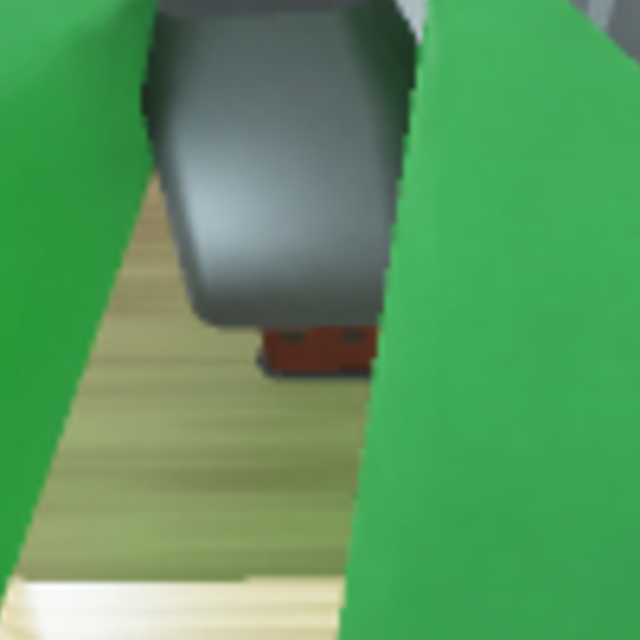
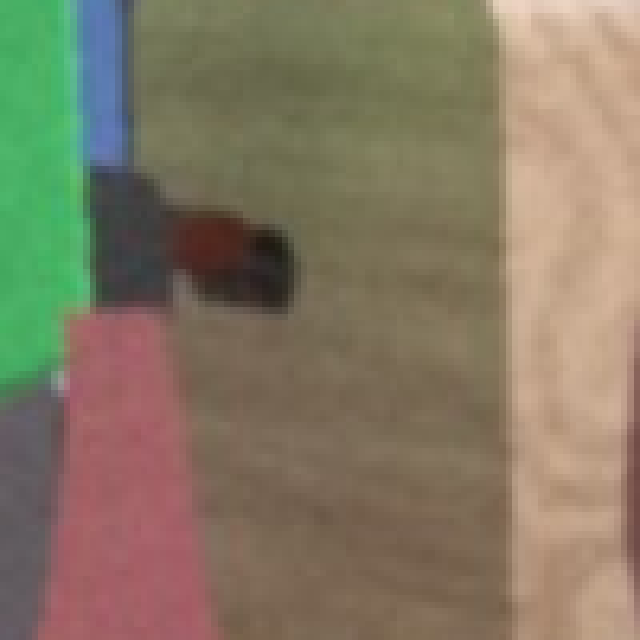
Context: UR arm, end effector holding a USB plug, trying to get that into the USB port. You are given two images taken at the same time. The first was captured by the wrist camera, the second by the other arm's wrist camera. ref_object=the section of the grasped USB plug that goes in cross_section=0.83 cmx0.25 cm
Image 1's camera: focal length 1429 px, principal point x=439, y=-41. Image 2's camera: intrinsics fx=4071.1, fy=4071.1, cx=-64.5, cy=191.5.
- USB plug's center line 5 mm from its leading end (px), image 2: x=119, y=242
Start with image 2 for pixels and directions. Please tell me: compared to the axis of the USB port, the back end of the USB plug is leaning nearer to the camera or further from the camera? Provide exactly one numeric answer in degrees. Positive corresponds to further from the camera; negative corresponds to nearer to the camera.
-4
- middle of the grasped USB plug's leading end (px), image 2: x=203, y=233
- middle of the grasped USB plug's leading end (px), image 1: x=331, y=356
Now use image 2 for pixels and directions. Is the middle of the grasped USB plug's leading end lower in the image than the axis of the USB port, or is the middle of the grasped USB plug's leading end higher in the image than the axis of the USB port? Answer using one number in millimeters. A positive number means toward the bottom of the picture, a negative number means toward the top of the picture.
-2
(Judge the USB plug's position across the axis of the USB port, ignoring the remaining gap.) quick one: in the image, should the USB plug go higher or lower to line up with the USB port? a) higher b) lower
b
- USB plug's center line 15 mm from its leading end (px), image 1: x=300, y=181
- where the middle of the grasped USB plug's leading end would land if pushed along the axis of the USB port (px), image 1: x=332, y=377
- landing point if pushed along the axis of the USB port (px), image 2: x=238, y=230
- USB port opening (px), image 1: x=332, y=355
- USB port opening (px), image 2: x=241, y=266
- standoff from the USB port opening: 2 mm
